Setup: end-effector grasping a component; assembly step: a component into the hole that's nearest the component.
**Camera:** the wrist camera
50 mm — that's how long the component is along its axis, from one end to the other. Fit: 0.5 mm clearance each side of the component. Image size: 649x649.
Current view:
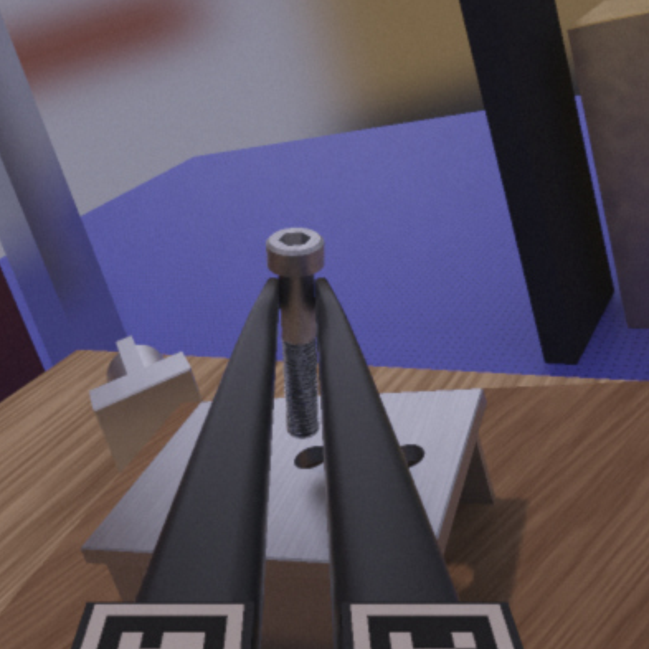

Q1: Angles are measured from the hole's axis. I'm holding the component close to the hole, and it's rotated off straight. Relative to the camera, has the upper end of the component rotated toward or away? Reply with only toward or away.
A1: toward
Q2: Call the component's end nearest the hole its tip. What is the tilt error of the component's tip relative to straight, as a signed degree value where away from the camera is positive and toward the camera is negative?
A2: +10.4°
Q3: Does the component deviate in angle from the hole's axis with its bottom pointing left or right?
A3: Left
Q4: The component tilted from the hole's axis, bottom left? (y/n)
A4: Yes
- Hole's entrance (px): (311, 457)
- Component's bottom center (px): (302, 428)
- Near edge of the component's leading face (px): (305, 439)
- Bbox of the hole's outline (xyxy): [293, 445, 329, 469]
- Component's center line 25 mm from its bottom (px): (299, 339)
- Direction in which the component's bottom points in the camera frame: [0.04, 0.92, 0.40]
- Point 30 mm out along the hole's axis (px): (274, 347)
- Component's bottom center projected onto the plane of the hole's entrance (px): (312, 456)
